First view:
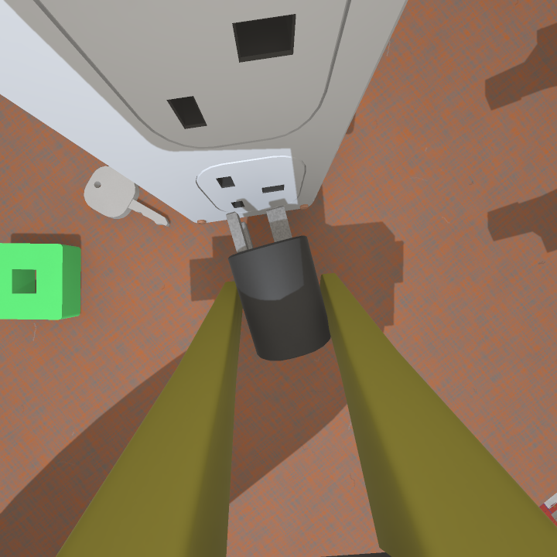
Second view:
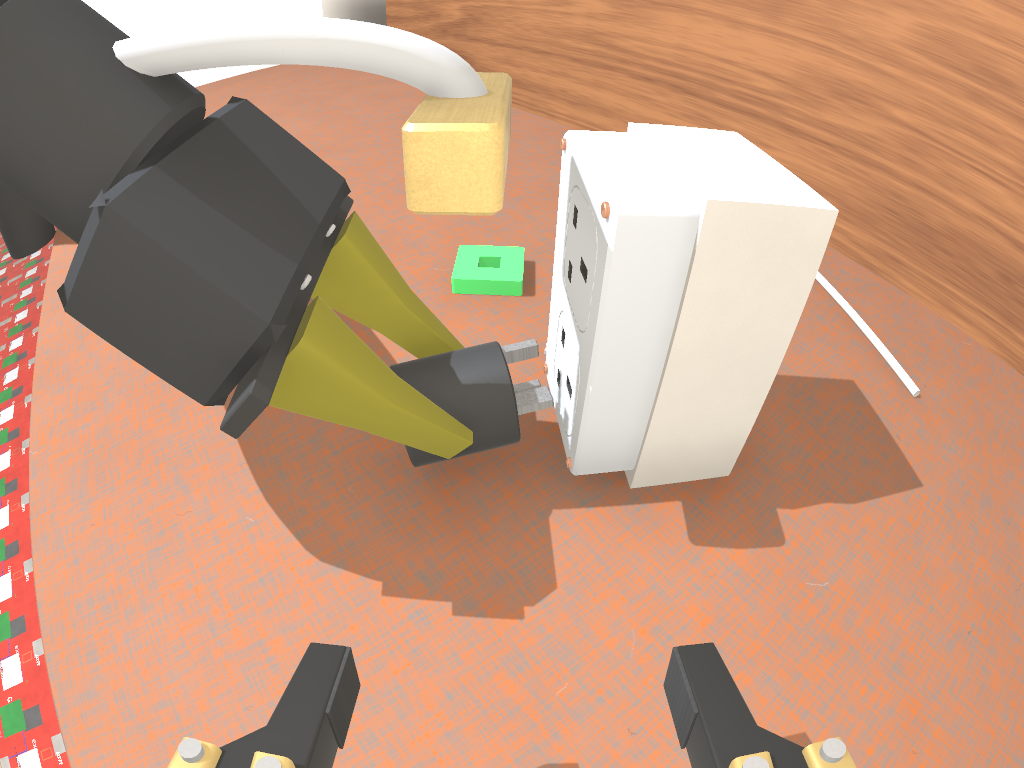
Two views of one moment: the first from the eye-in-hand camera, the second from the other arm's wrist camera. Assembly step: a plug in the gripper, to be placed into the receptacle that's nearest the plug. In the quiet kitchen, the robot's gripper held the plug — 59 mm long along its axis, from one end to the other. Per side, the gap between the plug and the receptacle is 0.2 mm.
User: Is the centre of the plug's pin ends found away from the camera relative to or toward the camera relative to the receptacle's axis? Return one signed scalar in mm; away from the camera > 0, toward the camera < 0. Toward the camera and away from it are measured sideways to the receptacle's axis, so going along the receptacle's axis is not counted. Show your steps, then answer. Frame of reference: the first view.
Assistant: The first view: leading end at (258, 213), receptacle at (255, 191)
The second view: leading end at (545, 383), receptacle at (565, 374)
Let g be the gap along the axis, d the offset away from the first view's camera, and s the offset to the right in the first view
s ≈ -0.1 mm
In the first view it looks 8.8 mm out along the axis: 0.92 g + 0.4 d = 8.8
In the second view it looks 3.1 mm across the axis (down is positive): 0.7 d + 0.71 s = 3.1
Solving: g = 7.6 mm, d = 4.5 mm
Answer: 4.5
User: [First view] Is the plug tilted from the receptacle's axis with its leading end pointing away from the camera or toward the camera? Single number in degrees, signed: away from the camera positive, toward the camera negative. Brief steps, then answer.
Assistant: Leading end at (258, 213)
50 mm back along its center line: (287, 319)
If it were straight, that would be at (275, 325)
The difference has a component of 2.6 px away from the camera
At about 0.5 px/mm, that's 2.6 / 0.5 = 5.2 mm
Its rear end leans asin(5.2 / 50) = 6° that way, so its leading end points toward the camera
Answer: -6
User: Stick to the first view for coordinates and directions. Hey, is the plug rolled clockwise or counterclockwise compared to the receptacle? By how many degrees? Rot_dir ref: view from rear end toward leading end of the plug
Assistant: counterclockwise, 1 deg
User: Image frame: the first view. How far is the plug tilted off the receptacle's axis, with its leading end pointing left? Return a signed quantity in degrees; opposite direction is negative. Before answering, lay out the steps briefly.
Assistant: Leading end at (258, 213)
50 mm back along its center line: (287, 319)
If it were straight, that would be at (275, 325)
The difference has a component of 13.9 px right
At about 2.2 px/mm, that's 13.9 / 2.2 = 6.3 mm
Its rear end leans asin(6.3 / 50) = 7° that way, so its leading end points left
Answer: 7
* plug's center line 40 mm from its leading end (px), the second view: (447, 406)
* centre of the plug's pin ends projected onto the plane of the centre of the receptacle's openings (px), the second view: (564, 382)
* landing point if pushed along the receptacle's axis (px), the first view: (255, 196)
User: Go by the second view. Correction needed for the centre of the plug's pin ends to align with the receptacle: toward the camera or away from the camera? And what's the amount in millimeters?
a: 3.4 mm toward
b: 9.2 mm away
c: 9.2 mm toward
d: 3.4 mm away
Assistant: a
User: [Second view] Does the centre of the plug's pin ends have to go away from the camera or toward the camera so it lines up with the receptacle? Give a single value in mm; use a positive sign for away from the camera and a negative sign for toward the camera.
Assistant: -3.4
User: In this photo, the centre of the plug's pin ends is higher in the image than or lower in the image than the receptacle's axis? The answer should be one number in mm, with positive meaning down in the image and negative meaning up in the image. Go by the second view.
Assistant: 3.1
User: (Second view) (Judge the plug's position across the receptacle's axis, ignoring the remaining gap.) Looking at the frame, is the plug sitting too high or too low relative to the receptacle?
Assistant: Too low
